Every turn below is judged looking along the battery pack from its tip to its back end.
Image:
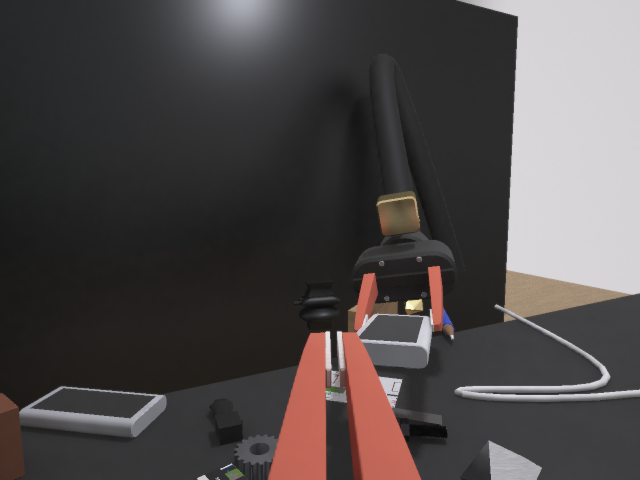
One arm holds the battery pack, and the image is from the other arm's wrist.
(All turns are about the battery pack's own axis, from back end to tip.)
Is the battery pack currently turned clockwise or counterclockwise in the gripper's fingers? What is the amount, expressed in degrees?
clockwise, 7°
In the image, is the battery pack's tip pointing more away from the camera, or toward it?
toward
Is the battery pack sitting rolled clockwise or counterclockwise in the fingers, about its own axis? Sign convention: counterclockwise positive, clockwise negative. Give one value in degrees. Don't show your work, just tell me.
-7
